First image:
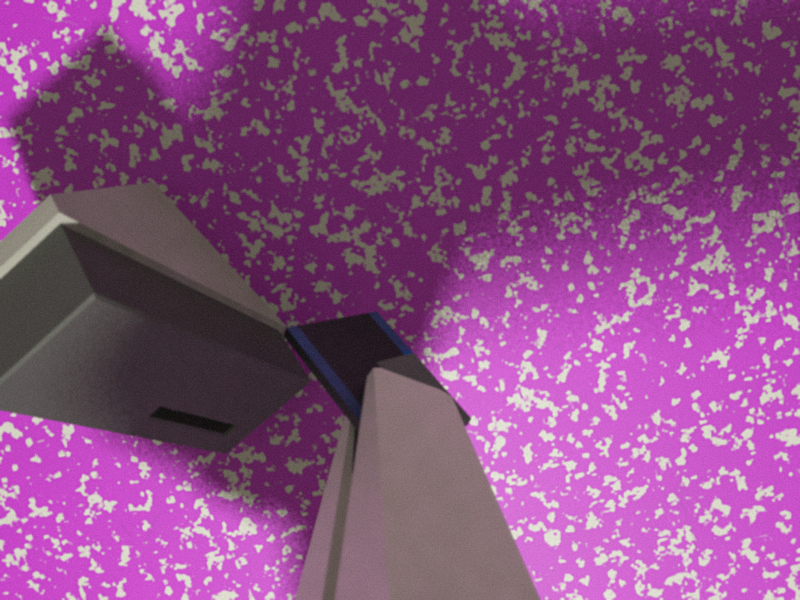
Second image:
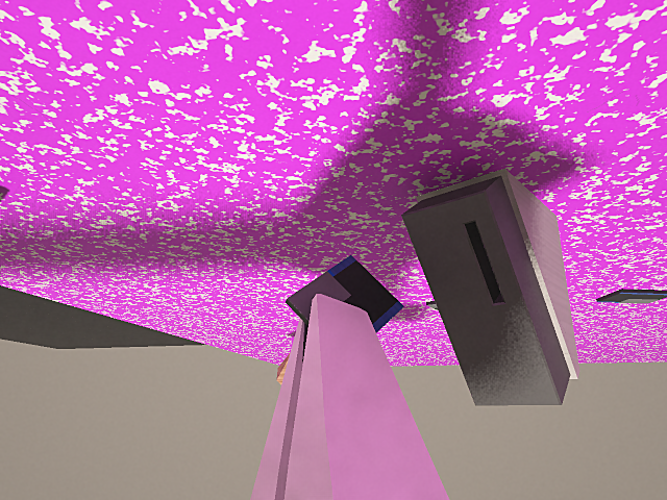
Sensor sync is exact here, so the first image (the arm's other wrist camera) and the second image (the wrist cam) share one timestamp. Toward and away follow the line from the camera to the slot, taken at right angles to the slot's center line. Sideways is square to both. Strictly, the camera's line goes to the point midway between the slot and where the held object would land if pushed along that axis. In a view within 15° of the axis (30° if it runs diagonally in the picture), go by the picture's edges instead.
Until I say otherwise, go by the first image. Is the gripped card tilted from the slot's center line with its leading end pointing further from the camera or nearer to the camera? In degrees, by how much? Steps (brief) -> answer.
If it were straight, the gripped card would be seen about 61° from end-on
It's seen about 59° from end-on
Its rear end leans 61 - 59 = 2° nearer to the camera, so its leading end points further from the camera
Answer: 2° further
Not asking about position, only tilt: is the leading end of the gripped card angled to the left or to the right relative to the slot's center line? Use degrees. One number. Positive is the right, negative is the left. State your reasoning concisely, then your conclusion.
Leading end at (331, 322)
10 mm back along its center line: (359, 355)
If it were straight, that would be at (356, 358)
The difference has a component of 4.0 px to the right
At about 5.07 px/mm, that's 4.0 / 5.07 = 0.8 mm
Its rear end leans asin(0.8 / 10) = 5° that way, so its leading end points to the left
Answer: -5
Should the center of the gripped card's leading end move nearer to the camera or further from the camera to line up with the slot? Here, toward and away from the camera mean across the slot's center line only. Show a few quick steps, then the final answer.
The first image: leading end at (331, 322), slot at (194, 422)
The second image: leading end at (376, 281), slot at (483, 264)
Let g be the gap along the axis, d the offset away from the first image's camera, and s the offset to the right in the first image
s ≈ 34.0 mm
In the first image it looks -5.1 mm out along the axis: 0.88 g + 0.47 d - 0.06 s = -5.1
In the second image it looks 24.7 mm out along the axis: 0.48 g - 0.75 d + 0.46 s = 24.7
Solving: g = 2.2 mm, d = -10.7 mm
Answer: Further
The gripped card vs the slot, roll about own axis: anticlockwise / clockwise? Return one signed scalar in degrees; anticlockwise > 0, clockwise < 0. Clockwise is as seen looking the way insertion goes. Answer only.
+32
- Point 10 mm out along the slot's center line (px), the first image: (214, 461)
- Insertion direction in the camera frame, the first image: [-0.53, -0.71, 0.46]
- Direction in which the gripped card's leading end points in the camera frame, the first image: [-0.59, -0.65, 0.48]
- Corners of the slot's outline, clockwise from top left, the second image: (463, 224), (474, 222), (503, 302), (493, 304)
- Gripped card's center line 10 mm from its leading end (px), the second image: (358, 295)
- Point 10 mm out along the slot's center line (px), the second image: (472, 278)
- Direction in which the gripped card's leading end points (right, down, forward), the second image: [0.59, -0.38, 0.71]
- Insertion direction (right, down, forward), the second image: [0.53, -0.36, 0.77]
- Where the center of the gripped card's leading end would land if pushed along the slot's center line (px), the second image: (378, 279)
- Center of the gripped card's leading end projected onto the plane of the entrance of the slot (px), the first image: (327, 314)
